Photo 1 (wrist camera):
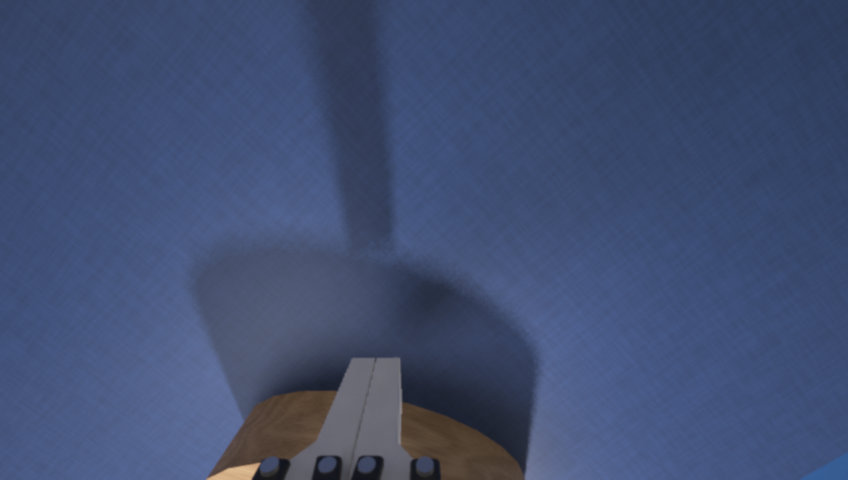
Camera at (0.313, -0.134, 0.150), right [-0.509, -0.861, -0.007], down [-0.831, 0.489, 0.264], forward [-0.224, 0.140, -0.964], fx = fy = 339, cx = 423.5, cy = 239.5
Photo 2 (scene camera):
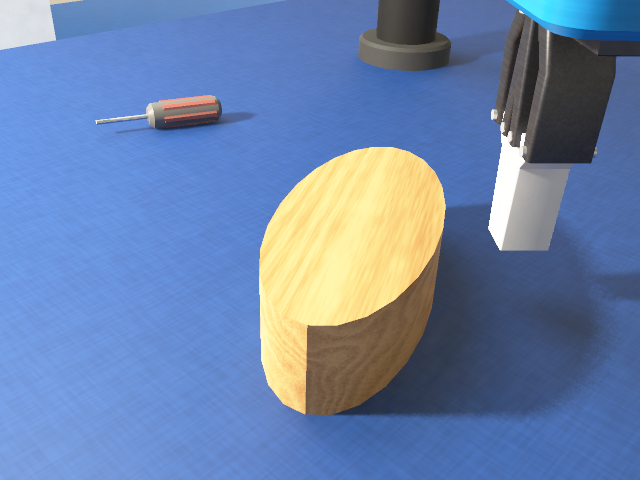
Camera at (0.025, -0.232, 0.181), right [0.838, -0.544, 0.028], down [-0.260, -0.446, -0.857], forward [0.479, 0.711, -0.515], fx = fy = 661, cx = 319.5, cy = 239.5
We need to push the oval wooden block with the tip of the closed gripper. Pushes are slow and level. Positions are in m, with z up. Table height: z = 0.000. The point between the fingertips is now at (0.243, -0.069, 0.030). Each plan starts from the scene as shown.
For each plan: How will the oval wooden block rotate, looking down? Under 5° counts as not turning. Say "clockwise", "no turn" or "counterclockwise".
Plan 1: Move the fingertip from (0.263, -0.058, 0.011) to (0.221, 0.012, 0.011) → counterclockwise
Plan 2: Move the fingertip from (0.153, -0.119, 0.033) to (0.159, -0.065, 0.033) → clockwise
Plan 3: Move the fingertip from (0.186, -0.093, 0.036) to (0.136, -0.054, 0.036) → clockwise
